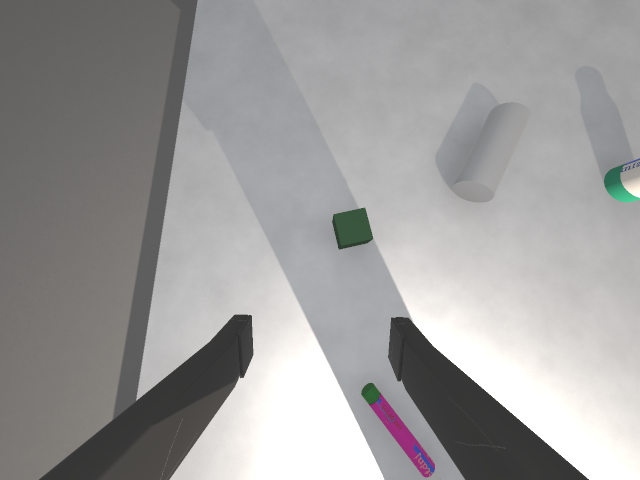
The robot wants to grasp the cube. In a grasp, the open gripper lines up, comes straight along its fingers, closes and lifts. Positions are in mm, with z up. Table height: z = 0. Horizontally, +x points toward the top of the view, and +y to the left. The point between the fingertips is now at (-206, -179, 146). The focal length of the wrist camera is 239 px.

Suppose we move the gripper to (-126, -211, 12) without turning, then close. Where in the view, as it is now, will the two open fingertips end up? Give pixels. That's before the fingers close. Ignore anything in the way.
(322, 225) and (381, 226)

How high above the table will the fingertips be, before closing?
12 mm

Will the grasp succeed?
Yes.
